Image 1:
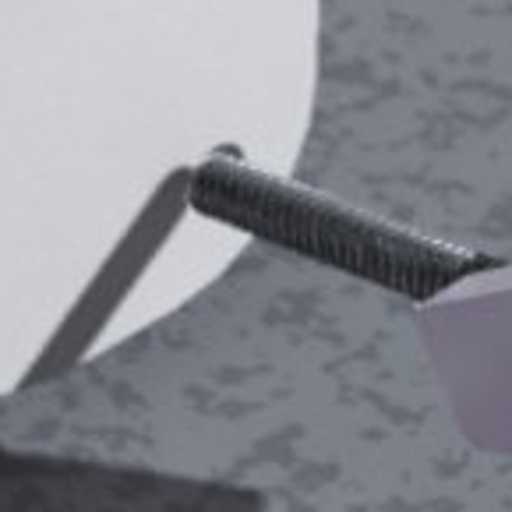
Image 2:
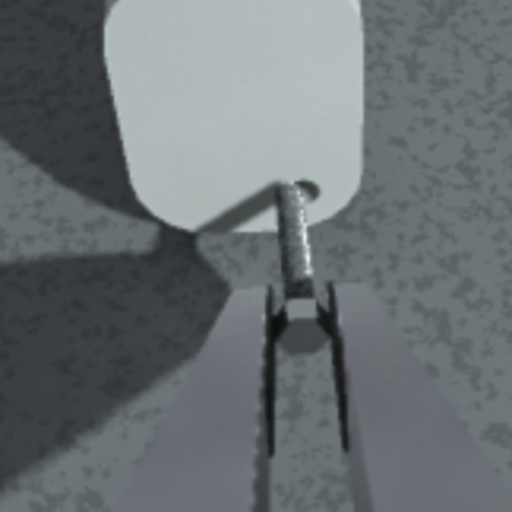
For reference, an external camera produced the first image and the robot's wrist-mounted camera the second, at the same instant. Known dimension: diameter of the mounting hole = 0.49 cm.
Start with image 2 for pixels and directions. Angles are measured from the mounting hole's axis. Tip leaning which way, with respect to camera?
Away from the camera.

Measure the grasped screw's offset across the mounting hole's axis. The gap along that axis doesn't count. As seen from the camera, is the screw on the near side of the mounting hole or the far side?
near

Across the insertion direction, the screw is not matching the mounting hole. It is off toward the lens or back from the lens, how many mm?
Toward the lens, 1.7 mm.

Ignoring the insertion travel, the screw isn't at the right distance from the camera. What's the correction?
Move it farther from the camera.

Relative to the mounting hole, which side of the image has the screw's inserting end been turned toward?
Left

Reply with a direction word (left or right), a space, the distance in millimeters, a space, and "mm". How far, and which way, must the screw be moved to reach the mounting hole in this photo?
right 2.1 mm

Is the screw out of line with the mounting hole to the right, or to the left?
left

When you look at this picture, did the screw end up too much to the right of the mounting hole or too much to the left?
left
